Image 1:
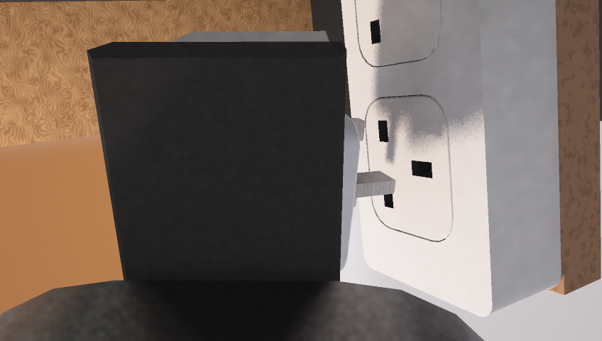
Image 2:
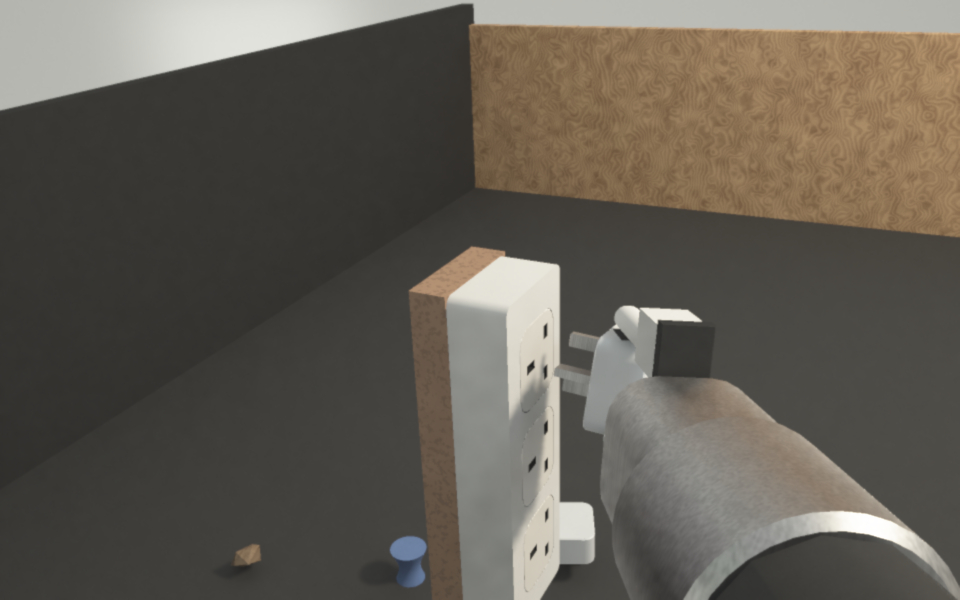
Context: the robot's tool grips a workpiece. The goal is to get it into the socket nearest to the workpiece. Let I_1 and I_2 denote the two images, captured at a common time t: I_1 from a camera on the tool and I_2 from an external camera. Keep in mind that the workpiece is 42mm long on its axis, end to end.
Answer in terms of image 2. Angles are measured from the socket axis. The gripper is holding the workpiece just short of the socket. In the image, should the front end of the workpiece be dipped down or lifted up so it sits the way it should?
down
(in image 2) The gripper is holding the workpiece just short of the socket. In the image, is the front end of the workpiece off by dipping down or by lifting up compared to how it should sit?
up
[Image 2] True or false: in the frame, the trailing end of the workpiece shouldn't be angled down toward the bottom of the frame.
True
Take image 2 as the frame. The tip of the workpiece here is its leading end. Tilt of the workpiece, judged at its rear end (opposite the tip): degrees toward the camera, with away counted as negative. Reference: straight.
-6°
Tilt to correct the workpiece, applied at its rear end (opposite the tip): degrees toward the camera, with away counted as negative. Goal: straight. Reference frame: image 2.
6°
